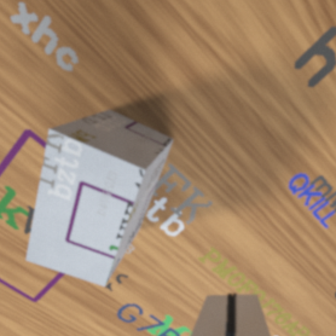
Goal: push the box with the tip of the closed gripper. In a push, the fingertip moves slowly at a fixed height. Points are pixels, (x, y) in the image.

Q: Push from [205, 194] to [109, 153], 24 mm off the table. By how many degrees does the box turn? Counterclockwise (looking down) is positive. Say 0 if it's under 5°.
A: 49
